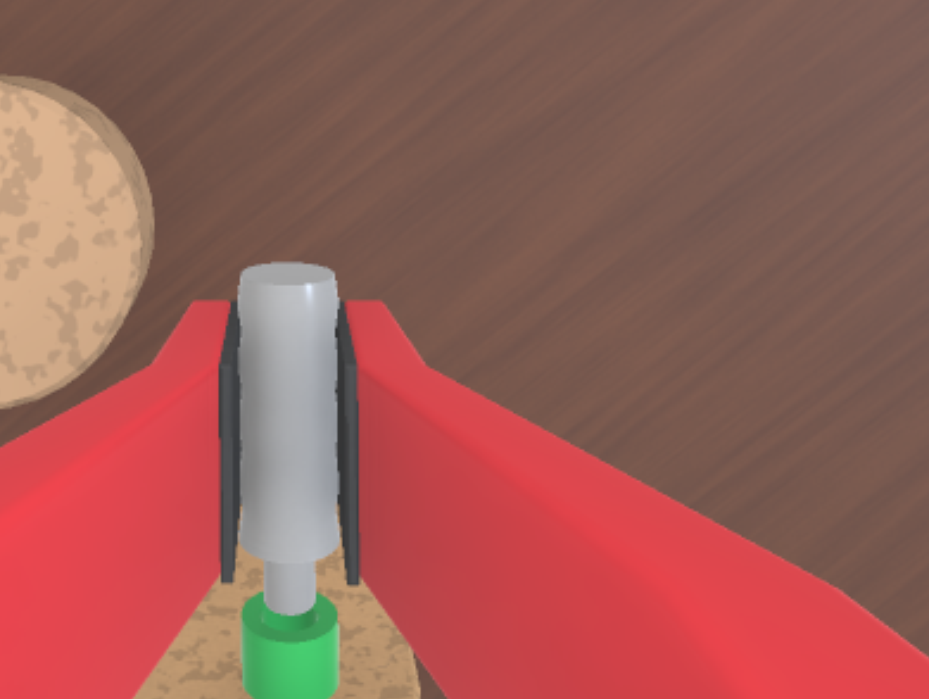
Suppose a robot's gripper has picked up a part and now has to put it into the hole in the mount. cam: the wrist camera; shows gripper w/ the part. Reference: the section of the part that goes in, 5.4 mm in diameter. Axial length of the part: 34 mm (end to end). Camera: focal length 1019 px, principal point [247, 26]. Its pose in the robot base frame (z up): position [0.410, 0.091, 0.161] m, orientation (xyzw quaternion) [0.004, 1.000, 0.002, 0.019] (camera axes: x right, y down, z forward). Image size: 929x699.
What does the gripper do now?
It's lined up and straight, so guide it straight in.
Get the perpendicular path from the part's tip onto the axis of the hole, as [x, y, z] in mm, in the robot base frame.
[0.0, 0.0, -0.1]
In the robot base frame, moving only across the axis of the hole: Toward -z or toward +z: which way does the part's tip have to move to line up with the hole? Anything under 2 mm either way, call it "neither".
neither
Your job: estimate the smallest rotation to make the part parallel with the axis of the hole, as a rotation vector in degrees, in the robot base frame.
[0, 0, 0]
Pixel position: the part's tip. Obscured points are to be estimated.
[289, 601]
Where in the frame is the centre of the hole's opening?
[289, 613]
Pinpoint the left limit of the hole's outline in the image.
[261, 613]
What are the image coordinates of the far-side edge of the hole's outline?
[289, 598]
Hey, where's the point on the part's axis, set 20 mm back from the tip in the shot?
[288, 407]
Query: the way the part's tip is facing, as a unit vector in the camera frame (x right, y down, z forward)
[0.01, 1.00, 0.00]
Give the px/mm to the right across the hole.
9.7
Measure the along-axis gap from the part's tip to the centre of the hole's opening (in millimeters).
1.3
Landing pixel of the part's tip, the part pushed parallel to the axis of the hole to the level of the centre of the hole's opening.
[289, 614]
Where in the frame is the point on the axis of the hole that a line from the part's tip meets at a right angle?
[289, 600]
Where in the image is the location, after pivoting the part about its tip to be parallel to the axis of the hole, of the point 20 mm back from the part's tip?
[287, 407]
